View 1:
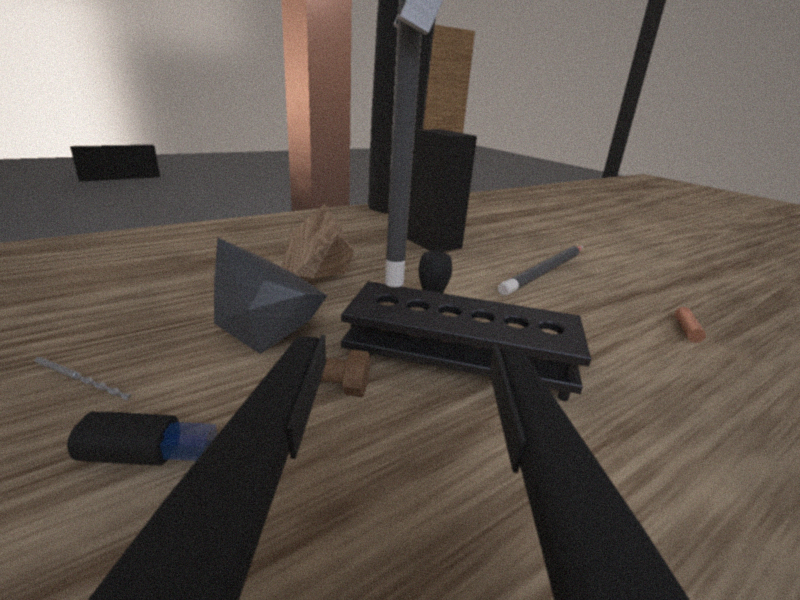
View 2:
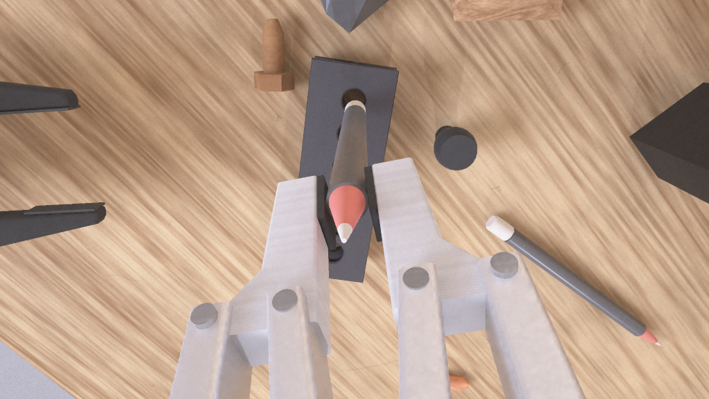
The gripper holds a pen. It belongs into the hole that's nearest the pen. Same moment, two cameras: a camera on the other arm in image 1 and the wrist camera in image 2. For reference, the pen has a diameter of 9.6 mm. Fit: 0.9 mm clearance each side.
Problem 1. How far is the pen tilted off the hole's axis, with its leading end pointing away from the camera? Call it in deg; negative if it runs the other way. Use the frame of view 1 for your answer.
0
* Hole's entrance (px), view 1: [387, 299]
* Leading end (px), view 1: [394, 284]
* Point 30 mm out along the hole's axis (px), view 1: [390, 244]
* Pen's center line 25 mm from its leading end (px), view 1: [396, 237]
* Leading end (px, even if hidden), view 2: [355, 110]
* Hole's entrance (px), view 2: [354, 101]
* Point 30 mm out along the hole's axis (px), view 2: [353, 112]
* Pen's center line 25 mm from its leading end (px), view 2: [354, 120]
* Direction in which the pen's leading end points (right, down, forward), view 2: [0.02, -0.34, 0.94]
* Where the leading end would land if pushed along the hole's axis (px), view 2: [355, 107]
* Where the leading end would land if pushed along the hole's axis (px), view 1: [393, 299]
